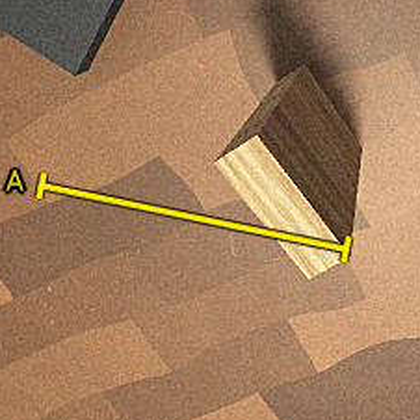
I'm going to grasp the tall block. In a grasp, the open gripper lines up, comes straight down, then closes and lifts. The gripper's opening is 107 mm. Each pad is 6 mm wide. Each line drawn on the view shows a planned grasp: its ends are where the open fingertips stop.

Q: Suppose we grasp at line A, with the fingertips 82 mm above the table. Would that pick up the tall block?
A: No
